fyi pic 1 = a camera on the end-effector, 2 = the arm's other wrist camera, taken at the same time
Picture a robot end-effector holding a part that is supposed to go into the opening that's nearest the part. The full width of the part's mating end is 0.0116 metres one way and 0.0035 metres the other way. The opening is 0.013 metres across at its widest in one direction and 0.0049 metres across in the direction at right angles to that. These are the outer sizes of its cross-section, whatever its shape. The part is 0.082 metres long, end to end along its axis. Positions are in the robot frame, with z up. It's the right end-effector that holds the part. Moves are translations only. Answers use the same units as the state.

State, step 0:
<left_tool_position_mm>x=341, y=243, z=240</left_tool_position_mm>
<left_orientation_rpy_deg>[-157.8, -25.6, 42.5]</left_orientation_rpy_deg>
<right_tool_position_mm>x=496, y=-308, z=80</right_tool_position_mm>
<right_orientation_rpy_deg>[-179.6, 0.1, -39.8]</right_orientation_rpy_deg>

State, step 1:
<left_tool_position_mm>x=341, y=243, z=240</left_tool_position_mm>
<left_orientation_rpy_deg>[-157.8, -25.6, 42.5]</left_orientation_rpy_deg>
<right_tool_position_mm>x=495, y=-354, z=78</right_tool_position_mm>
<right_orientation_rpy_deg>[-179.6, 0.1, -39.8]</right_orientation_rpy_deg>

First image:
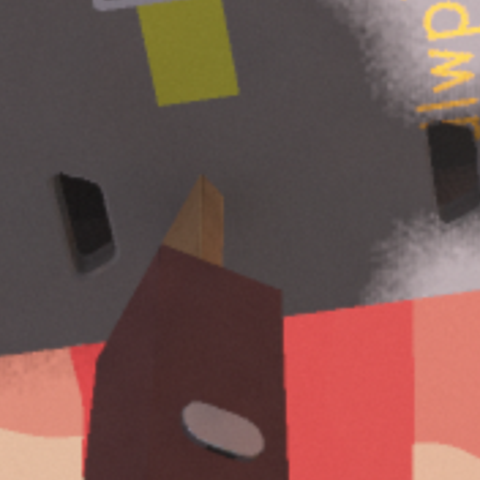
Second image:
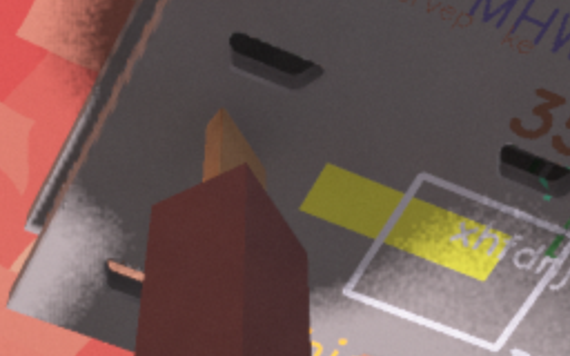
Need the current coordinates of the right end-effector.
x=495, y=-354, z=78
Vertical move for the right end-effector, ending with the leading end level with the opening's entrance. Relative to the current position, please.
x=0, y=0, z=-2
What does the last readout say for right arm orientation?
[-179.6, 0.1, -39.8]
